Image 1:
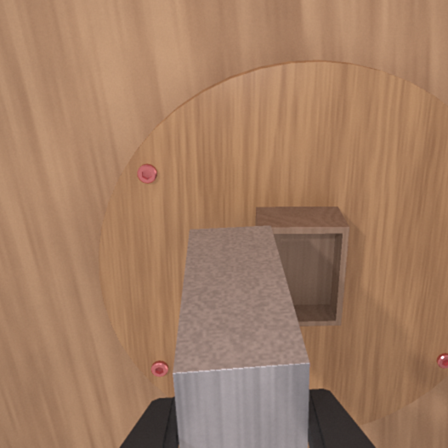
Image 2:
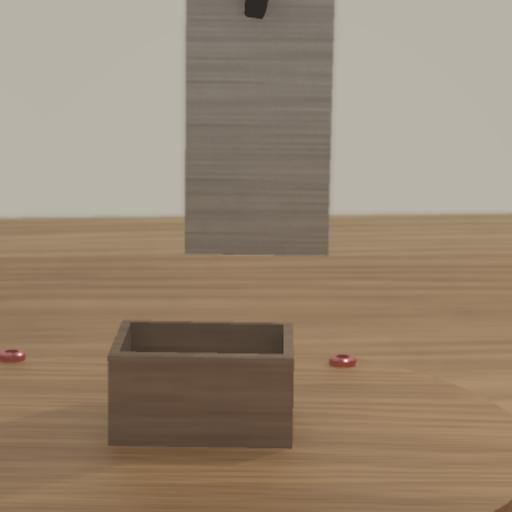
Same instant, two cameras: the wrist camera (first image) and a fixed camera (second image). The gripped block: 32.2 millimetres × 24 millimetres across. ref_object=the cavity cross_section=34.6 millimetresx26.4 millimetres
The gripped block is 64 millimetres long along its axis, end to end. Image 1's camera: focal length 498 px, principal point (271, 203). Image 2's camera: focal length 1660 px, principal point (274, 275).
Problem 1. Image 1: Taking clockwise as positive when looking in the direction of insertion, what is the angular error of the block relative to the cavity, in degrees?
-1.7°
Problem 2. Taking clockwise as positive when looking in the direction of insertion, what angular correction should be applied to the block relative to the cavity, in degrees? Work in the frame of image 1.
1.7°
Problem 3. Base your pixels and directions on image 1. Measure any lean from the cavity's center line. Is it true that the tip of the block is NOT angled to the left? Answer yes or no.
no
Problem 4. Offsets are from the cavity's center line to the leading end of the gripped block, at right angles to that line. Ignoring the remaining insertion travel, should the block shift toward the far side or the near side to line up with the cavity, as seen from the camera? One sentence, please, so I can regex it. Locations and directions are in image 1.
It should shift toward the far side.
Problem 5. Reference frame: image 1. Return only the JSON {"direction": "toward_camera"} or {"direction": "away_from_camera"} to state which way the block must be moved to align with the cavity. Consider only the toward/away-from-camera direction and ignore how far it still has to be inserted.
{"direction": "away_from_camera"}
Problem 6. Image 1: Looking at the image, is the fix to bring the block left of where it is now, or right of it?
The fix is to bring it right.
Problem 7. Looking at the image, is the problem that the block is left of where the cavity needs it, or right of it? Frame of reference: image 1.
It's left of it.
